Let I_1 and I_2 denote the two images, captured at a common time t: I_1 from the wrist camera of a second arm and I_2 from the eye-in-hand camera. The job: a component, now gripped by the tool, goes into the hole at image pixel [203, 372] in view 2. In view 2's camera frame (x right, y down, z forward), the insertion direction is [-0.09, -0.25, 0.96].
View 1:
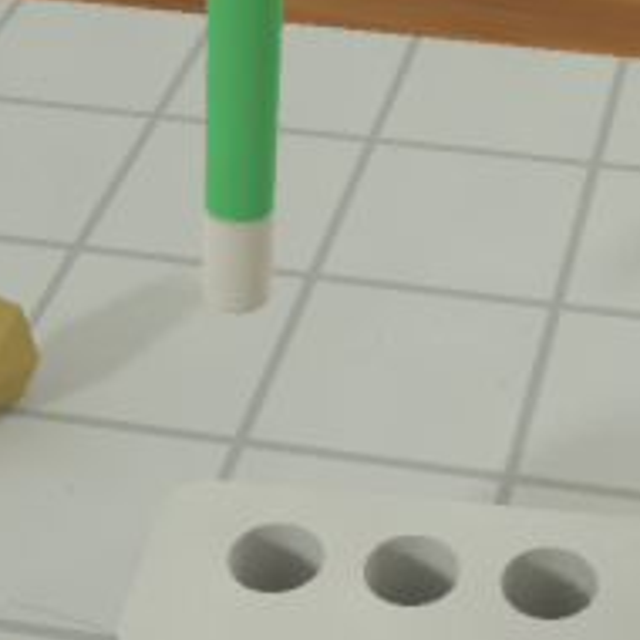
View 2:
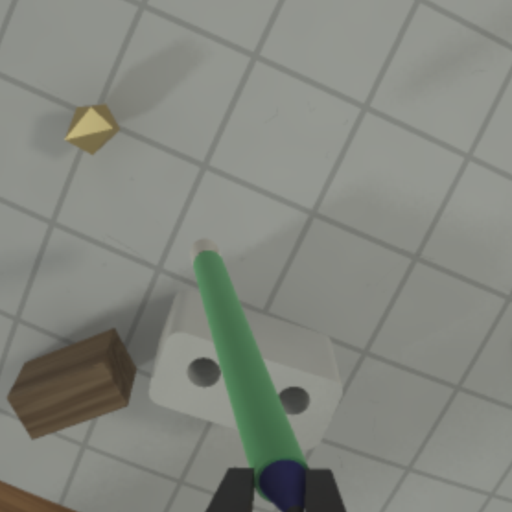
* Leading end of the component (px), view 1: (236,299)
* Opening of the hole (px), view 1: (276,557)
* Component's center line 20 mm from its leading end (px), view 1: (240,162)
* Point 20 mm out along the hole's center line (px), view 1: (259,427)
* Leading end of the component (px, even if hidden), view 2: (204,251)
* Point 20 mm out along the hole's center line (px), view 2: (201,403)
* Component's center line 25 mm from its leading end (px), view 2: (212,276)
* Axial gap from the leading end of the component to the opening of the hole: 3.7 mm
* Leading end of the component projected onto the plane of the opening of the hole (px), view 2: (204,247)
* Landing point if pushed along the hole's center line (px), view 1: (239,322)
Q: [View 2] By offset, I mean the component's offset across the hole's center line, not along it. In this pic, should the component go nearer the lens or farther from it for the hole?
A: Farther
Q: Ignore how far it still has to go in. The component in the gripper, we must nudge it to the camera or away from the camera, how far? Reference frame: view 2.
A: Away from the camera, 43.0 mm.
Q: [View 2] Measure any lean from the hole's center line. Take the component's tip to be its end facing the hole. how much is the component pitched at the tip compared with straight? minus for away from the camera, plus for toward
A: -5°
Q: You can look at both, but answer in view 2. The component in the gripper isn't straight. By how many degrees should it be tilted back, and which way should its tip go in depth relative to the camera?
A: 5°, tip toward the camera
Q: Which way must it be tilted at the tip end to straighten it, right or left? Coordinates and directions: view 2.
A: right
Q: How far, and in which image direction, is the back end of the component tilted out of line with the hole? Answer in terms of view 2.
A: 7° to the right
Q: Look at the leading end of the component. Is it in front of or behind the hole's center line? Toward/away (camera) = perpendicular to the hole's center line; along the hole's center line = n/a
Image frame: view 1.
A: Behind
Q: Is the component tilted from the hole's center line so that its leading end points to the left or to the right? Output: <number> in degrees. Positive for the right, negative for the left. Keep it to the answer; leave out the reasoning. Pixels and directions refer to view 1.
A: -7
